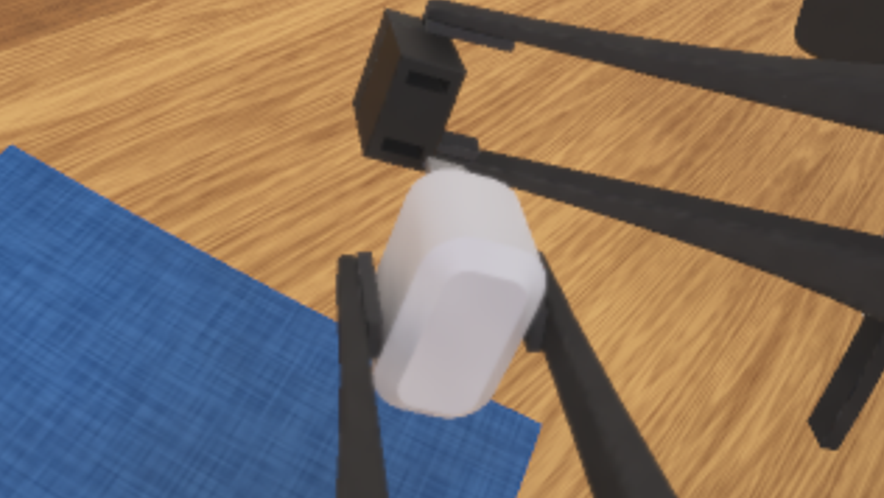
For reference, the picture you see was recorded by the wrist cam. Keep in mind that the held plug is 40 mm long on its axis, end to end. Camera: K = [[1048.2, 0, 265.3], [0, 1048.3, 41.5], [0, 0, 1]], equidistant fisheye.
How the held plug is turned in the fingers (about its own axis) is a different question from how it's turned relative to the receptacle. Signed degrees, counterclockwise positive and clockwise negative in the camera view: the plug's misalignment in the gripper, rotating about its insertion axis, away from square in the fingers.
-17°
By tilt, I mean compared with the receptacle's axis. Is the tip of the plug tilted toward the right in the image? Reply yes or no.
yes
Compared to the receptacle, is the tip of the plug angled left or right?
Right.
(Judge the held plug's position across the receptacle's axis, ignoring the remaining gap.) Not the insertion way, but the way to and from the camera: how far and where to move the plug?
7.7 mm closer to the camera
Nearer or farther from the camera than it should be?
farther
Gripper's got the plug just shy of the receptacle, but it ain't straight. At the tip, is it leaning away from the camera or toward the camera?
Away
